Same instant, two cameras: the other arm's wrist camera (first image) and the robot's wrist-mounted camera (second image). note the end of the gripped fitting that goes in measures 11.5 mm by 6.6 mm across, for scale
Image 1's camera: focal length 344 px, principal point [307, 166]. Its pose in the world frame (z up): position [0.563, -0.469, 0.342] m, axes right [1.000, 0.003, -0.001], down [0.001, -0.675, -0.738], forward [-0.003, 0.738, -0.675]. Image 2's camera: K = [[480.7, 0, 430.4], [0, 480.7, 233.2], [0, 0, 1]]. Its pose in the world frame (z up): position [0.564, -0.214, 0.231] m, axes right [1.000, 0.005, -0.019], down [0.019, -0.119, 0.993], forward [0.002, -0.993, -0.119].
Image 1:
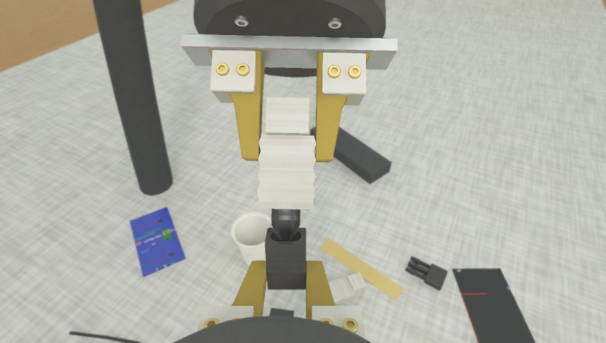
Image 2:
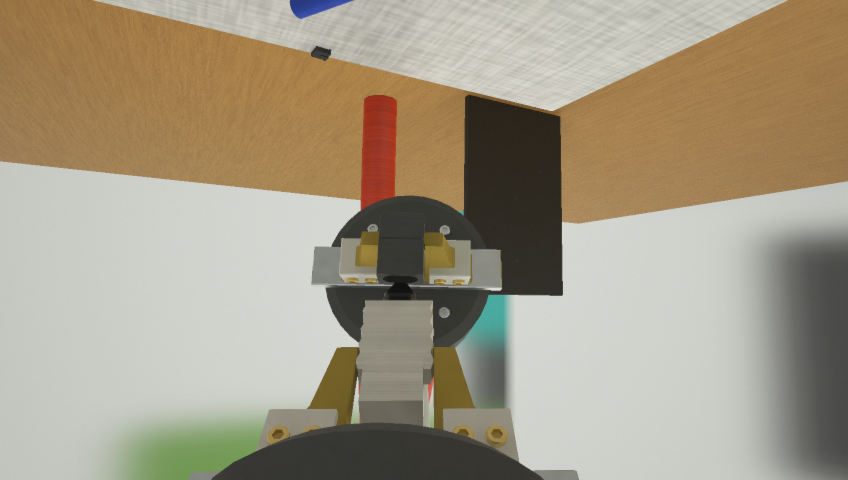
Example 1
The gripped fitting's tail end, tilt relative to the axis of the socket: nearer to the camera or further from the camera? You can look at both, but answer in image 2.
Nearer

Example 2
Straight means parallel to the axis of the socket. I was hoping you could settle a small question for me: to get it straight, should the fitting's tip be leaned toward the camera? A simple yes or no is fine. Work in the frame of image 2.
Yes

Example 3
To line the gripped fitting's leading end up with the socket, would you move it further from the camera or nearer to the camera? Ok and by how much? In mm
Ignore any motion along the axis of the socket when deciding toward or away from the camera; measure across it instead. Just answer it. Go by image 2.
4.3 mm nearer

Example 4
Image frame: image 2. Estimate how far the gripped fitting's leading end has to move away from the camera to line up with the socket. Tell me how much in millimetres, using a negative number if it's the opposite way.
-4.3

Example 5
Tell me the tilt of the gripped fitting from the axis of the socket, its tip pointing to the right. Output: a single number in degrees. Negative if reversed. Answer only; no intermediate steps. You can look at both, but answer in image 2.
1
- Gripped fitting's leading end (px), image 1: [285, 240]
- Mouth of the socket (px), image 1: [286, 235]
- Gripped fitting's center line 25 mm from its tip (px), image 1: [287, 176]
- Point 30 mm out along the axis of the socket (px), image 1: [283, 168]
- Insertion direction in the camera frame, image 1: [0.00, 0.91, 0.42]
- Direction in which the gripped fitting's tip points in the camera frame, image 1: [-0.02, 0.99, -0.13]
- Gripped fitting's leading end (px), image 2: [400, 285]
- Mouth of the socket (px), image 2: [400, 279]
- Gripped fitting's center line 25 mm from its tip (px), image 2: [397, 336]
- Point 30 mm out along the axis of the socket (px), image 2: [396, 366]
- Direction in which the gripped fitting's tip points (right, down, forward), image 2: [-0.01, -0.55, 0.84]
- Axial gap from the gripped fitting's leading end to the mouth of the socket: 0.9 mm
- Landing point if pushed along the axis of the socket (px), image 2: [400, 283]
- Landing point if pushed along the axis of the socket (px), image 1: [285, 242]
